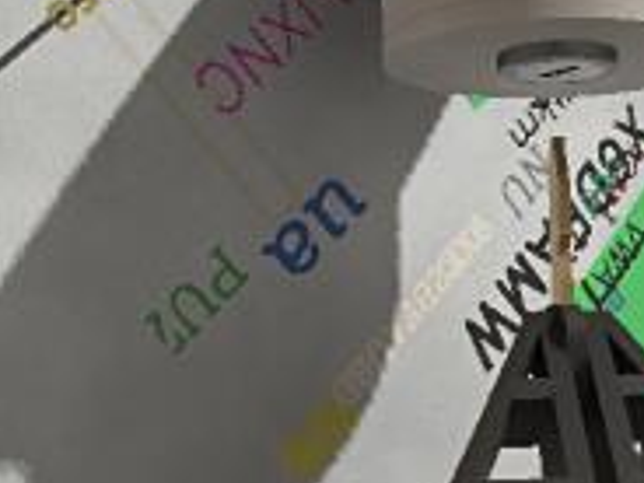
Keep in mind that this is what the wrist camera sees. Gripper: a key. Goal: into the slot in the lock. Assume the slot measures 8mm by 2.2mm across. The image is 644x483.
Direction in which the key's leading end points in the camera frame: [-0.01, -0.99, 0.13]
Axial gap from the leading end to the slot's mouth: 9 mm
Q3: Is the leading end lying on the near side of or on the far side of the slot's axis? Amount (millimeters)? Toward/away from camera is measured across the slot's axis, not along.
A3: Can't tell exactly from this view: probably between 1 mm to the near side and 10 mm to the far side. A closer look or another angle would help.
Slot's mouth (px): (558, 72)
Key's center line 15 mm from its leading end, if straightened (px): (559, 233)
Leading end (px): (557, 137)
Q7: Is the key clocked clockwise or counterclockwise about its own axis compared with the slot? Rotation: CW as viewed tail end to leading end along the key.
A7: Counterclockwise
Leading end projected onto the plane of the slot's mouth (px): (555, 80)
